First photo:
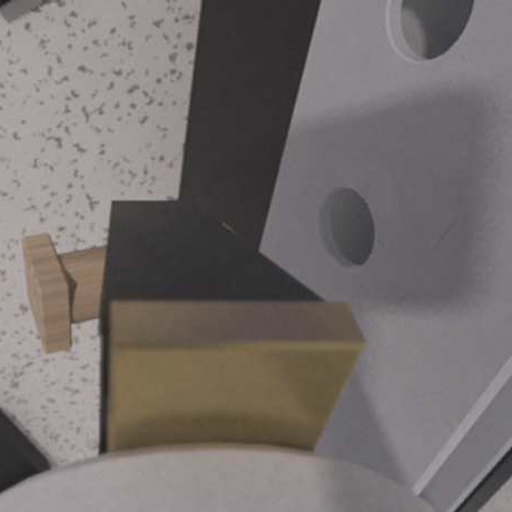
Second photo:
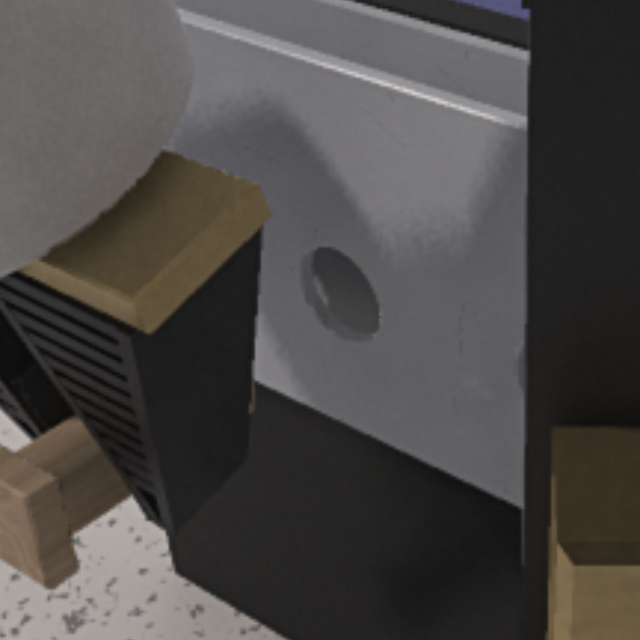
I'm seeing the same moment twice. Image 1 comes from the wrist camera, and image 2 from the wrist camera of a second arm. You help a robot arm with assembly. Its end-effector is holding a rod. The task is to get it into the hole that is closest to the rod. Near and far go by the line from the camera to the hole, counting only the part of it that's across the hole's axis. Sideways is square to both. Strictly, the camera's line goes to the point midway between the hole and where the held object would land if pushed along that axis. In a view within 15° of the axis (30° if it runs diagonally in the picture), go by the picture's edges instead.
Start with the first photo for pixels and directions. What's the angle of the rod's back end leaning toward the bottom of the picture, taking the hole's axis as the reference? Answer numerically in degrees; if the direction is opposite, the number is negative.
+1.0

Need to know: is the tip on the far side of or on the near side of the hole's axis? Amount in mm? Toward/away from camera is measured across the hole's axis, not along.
Far side, 1.0 mm
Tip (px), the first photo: [233, 255]
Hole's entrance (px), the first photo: [344, 228]
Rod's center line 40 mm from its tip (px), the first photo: [65, 288]
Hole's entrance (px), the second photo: [338, 295]
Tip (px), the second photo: [229, 374]
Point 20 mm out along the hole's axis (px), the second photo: [259, 347]
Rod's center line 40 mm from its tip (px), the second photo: [38, 497]
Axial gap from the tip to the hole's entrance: 29.0 mm
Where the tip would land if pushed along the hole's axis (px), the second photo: [346, 296]
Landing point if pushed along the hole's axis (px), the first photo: [343, 235]

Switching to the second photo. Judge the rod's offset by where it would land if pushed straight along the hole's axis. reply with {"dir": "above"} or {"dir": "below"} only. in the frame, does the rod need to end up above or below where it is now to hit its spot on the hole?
{"dir": "above"}

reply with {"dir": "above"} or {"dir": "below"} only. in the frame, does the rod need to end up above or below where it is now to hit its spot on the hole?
{"dir": "above"}
